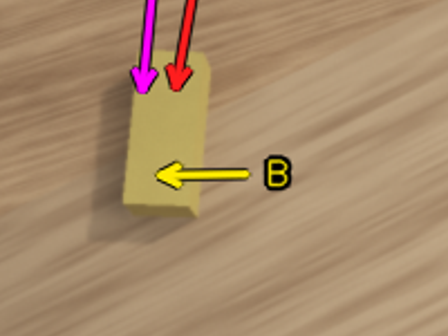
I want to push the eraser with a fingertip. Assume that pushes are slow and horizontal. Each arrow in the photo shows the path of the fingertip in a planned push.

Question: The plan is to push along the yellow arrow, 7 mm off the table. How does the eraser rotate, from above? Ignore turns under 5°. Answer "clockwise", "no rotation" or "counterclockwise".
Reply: clockwise
